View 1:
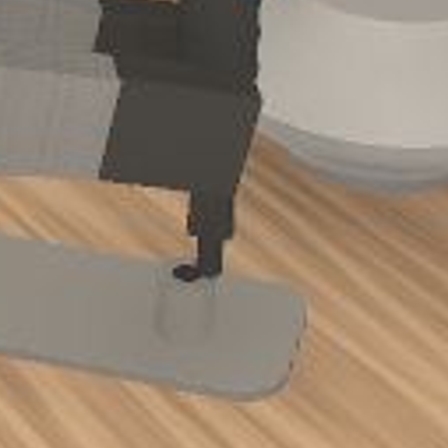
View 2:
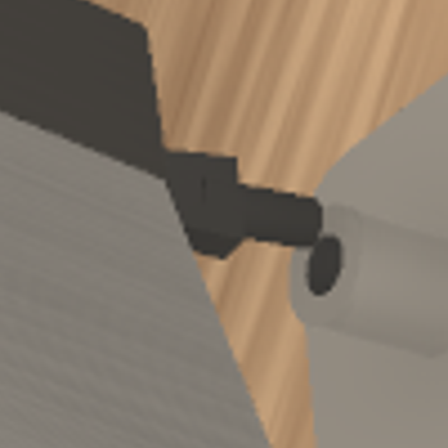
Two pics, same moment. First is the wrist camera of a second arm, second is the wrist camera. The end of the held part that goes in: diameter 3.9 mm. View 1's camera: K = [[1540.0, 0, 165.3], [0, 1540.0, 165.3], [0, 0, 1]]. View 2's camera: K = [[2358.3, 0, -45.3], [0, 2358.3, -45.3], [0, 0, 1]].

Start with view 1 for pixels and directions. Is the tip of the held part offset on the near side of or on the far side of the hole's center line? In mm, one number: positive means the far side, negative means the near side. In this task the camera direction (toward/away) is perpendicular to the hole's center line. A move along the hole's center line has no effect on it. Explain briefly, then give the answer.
View 1: tip at (209, 272), hole at (187, 273)
View 2: tip at (310, 223), hole at (324, 265)
Let g be the gap along the axis, d the offset away from view 1's camera, and s the offset to the right in view 1
s ≈ 3.3 mm
In view 1 it looks 0.3 mm out along the axis: 0.82 g + 0.57 d = 0.3
In view 2 it looks -2.6 mm across the axis (down is positive): 0.73 d - 0.68 s = -2.6
Solving: g = 0.7 mm, d = -0.5 mm
Final answer: -0.5
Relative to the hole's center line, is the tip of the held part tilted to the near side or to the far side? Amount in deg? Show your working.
Tip at (209, 272)
30 mm back along its center line: (216, 85)
If it were straight, that would be at (218, 95)
The difference has a component of 10.8 px to the far side
At about 3.33 px/mm, that's 10.8 / 3.33 = 3.2 mm
Its rear end leans asin(3.2 / 30) = 6° that way, so its tip points to the near side
Final answer: near side, 6°
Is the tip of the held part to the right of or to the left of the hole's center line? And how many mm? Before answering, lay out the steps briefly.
Tip at (209, 272), hole at (187, 273)
Gap along the axis ≈ 0.7 mm
Pushed straight in, it lands at (208, 276)
Its miss has a component of 21.9 px right
Scale that way ≈ 6.67 px/mm
Offset = 21.9 / 6.67 = 3.3 mm
Final answer: right, 3.3 mm
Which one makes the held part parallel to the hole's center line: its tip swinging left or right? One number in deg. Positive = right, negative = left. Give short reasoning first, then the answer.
Tip at (209, 272)
30 mm back along its center line: (216, 85)
If it were straight, that would be at (218, 95)
The difference has a component of 2.7 px left
At about 7.12 px/mm, that's 2.7 / 7.12 = 0.4 mm
Its rear end leans asin(0.4 / 30) = 1° that way, so its tip points right
Final answer: -1
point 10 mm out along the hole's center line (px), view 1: (189, 217)
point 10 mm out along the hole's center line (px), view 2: (207, 231)
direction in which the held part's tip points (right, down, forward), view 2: [0.92, 0.20, 0.33]
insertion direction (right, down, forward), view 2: [0.88, 0.29, 0.38]
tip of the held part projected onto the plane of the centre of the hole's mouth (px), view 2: (318, 226)
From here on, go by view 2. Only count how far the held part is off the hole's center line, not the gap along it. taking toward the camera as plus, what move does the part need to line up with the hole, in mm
+2.1 mm
